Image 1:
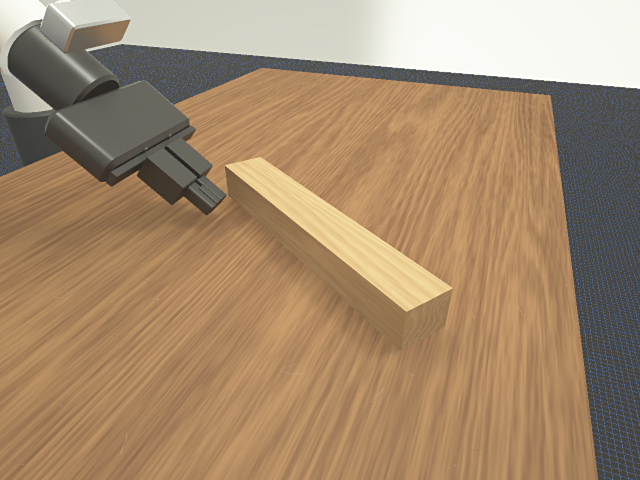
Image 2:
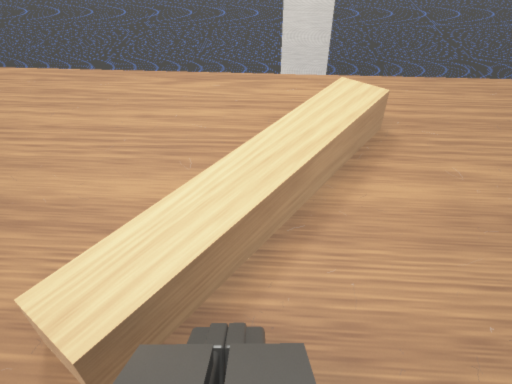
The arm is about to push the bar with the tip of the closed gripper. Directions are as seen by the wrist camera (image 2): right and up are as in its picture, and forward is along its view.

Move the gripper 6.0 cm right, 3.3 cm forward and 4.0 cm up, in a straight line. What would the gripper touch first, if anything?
Nothing

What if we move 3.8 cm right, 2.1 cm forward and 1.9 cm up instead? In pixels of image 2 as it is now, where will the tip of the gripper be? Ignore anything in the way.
(319, 278)

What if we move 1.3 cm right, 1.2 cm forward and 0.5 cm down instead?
(262, 343)
